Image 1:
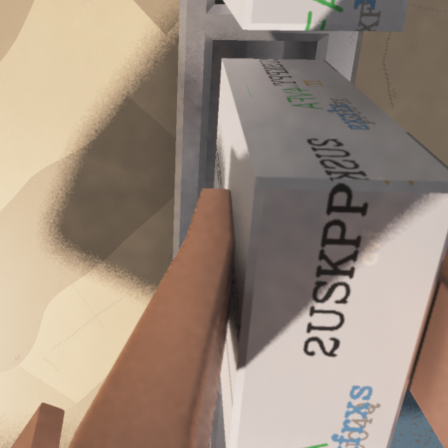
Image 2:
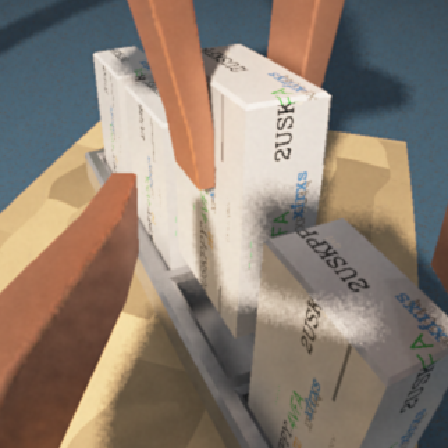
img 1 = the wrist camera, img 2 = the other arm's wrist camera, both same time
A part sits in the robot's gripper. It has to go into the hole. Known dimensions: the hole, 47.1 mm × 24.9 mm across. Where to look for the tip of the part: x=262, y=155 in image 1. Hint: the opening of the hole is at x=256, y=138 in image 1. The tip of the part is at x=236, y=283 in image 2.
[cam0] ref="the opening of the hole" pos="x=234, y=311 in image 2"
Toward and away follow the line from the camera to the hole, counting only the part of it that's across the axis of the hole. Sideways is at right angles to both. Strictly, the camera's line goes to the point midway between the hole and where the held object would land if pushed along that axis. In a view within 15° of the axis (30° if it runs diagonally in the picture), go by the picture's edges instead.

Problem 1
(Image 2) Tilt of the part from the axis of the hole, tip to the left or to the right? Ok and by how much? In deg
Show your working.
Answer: Tip at x=236, y=283
50 mm back along its center line: x=241, y=145
If it were straight, that would be at x=240, y=145
The difference has a component of 0.6 px to the right
At about 3.72 px/mm, that's 0.6 / 3.72 = 0.2 mm
Its back end leans asin(0.2 / 50) = 0° that way
Answer: 0°
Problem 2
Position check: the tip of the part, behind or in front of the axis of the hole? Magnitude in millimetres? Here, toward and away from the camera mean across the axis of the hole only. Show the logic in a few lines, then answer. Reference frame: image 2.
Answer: Image 2: tip at x=236, y=283, hole at x=234, y=311
Image 1: tip at x=262, y=155, hole at x=256, y=138
Let g be the gap along the axis, d the offset away from image 2's camera, and s the offset to the right in image 2
s ≈ 0.0 mm
In image 2 it looks 9.0 mm out along the axis: 0.71 g + 0.71 d = 9.0
In image 1 it looks 4.2 mm out along the axis: 0.32 g - 0.59 d + 0.75 s = 4.2
Solving: g = 12.8 mm, d = -0.2 mm
Answer: In front, 0.2 mm
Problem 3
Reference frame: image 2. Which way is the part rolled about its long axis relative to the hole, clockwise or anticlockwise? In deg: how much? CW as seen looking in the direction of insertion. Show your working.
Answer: Across its tip, its midline runs from x=207, y=292 to x=263, y=275
Matched to the hole, that would run from x=207, y=292 to x=263, y=275
So it's rolled about 0°
Answer: 0°
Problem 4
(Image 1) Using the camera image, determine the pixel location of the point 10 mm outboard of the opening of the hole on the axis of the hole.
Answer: x=261, y=151
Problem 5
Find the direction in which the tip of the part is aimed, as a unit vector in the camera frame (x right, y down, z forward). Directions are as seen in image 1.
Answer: [0.06, -0.47, 0.88]
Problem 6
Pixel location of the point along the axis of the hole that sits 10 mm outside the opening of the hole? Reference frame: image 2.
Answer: x=235, y=290
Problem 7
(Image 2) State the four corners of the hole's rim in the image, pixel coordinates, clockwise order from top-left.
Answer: x=175, y=279, x=236, y=262, x=301, y=346, x=231, y=372
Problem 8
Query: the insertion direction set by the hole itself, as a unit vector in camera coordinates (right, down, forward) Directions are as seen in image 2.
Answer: [0.05, 0.81, 0.58]
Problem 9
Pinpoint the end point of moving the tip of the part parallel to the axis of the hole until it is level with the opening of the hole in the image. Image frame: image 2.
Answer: x=234, y=311
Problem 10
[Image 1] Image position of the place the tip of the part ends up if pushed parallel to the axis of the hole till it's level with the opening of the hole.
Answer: x=256, y=139
